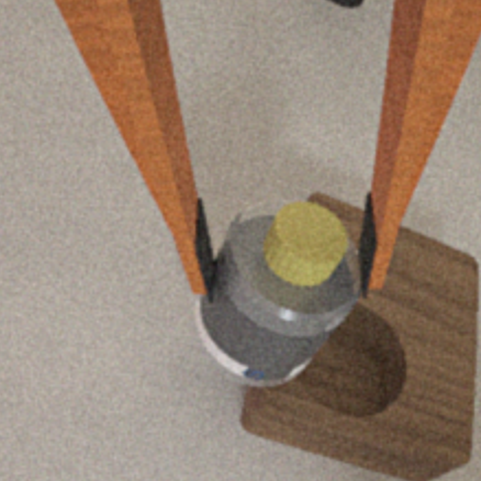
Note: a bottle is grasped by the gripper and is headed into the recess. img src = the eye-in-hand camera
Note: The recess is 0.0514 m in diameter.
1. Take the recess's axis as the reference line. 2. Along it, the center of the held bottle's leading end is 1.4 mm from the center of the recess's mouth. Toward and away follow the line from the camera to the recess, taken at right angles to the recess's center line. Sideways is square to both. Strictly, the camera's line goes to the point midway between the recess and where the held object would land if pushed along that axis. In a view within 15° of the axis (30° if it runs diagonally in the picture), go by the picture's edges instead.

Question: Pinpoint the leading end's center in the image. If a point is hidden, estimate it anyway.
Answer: [252, 331]

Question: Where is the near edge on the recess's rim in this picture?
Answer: [316, 400]

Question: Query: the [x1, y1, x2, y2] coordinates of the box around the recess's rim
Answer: [289, 298, 406, 416]

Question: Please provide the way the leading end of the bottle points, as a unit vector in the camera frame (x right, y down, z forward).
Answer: [-0.32, 0.51, 0.79]

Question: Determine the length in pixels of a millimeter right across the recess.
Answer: 2.5

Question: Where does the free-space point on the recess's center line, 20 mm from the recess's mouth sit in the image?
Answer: [372, 333]

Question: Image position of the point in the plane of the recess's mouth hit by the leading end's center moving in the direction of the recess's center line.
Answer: [251, 333]

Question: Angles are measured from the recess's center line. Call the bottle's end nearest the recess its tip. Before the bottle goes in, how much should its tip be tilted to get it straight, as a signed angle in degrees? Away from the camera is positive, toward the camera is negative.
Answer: +2°

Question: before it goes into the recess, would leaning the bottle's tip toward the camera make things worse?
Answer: yes

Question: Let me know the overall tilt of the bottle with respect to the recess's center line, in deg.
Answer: 3 degrees
